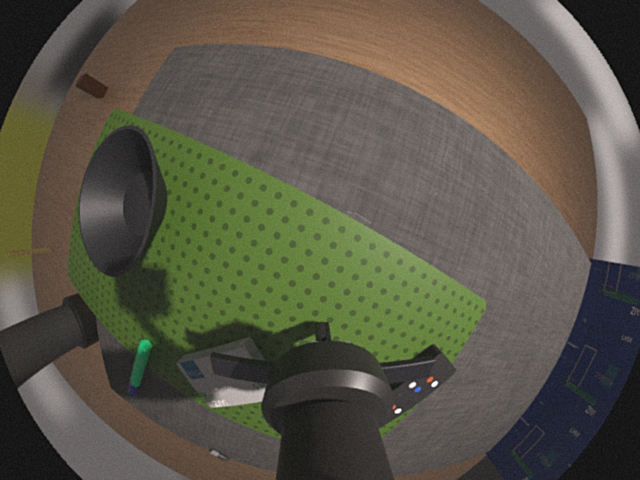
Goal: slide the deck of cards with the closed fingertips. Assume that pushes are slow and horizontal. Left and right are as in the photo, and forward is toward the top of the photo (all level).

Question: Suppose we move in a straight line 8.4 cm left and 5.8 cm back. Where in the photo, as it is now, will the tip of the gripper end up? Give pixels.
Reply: (233, 374)

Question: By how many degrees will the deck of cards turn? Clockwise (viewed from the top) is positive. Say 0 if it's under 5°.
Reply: 0
